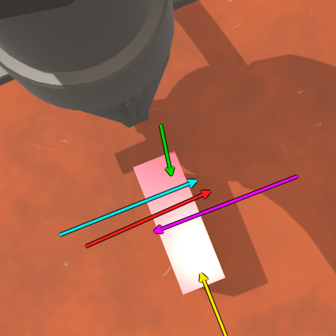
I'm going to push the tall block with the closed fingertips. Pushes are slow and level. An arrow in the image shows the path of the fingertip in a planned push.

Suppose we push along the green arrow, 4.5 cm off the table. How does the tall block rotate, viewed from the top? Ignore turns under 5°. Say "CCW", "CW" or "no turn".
no turn
